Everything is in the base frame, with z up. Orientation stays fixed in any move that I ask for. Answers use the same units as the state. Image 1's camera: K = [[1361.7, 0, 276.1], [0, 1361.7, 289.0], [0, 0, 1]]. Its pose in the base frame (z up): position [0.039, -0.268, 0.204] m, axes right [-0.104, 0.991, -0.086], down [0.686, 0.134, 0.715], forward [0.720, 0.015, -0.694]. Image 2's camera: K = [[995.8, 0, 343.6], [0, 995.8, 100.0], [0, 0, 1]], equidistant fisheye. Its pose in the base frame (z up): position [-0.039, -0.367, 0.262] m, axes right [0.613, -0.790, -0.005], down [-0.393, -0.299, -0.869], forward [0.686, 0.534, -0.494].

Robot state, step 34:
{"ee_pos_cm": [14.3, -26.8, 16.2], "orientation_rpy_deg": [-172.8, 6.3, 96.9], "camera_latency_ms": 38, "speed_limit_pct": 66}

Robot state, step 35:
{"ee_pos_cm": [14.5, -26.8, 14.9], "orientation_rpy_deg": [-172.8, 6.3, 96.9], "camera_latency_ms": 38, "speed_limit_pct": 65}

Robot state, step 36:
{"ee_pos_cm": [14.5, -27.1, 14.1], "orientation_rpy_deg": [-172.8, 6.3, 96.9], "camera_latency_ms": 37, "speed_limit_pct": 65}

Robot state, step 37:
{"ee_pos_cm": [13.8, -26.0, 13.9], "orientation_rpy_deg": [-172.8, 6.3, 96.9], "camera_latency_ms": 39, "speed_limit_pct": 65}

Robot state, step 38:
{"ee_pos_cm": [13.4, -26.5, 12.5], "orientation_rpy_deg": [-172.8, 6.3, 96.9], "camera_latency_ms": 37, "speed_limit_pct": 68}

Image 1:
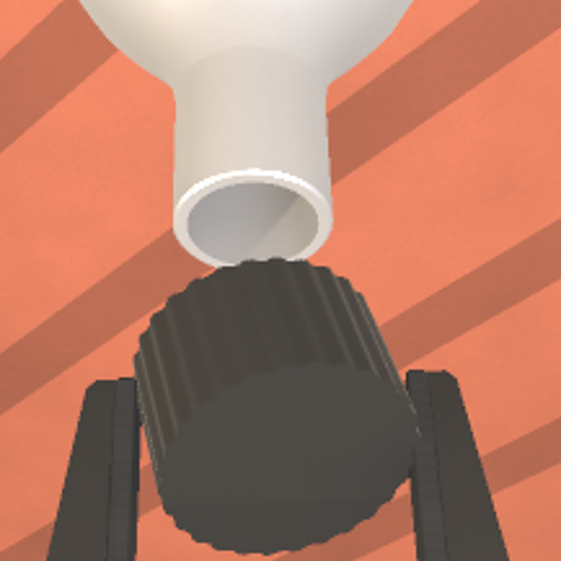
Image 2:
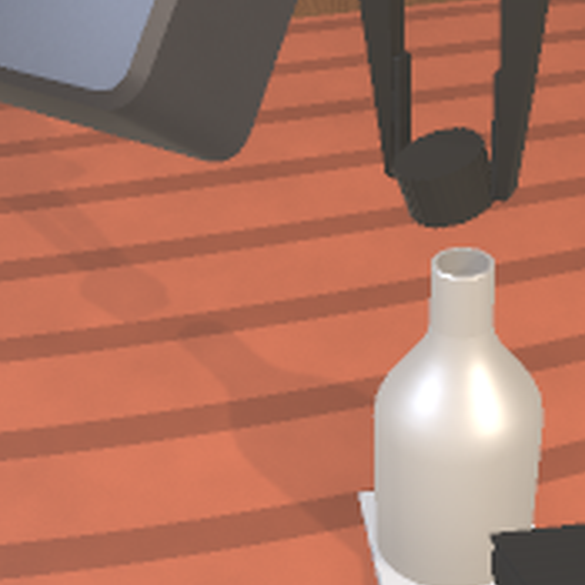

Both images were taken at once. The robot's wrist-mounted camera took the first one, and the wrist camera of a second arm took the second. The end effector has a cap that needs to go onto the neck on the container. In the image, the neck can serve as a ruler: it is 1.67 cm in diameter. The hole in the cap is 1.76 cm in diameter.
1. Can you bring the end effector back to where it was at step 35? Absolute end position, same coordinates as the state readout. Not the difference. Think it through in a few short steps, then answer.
Now at [13.4, -26.5, 12.5]
Move by [1.1, -0.3, 2.4]
x: 13.4 + 1.1 = 14.5
y: -26.5 - 0.3 = -26.8
z: 12.5 + 2.4 = 14.9
Answer: [14.5, -26.8, 14.9]

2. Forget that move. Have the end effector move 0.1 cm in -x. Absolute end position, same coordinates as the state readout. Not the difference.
[13.3, -26.5, 12.5]

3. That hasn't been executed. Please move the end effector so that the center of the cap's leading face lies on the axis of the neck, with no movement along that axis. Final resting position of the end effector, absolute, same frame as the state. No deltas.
[14.0, -26.4, 12.4]
